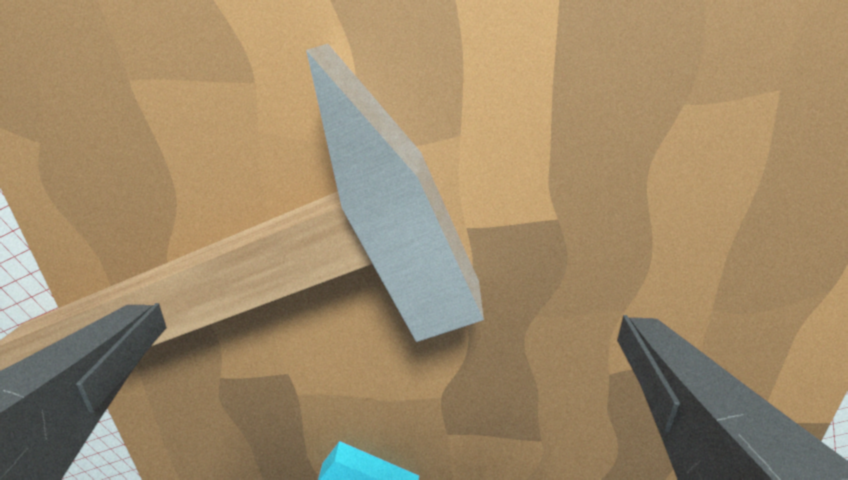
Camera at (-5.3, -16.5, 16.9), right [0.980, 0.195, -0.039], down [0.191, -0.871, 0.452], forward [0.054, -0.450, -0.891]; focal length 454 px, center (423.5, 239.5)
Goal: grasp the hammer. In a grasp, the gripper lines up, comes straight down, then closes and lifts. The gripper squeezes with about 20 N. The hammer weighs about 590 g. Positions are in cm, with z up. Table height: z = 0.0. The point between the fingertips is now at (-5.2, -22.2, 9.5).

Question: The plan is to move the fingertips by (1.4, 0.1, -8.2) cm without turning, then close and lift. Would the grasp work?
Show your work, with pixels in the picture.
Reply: Open fingertips: (324, 186) and (580, 190)
Their height above the table: 1.3 cm
Way in: clear.
The fingers overlap it by 1.5 cm from their tips.
Width at the pads: 2.8 cm
Once gripped, the pads press on it about 5° from head-on.
Weight: about 590 g
Center of mass: (378, 229), 1.7 cm horizontally from the middle of where it's gripped
The pads can hold that.
Answer: Yes

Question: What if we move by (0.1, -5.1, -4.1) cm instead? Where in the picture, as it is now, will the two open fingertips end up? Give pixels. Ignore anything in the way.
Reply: (241, 363) and (518, 372)

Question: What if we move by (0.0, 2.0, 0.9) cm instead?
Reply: (126, 253) and (686, 266)

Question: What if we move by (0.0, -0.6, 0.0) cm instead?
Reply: (165, 337) and (608, 349)

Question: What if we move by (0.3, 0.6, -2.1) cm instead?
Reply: (224, 245) and (611, 253)
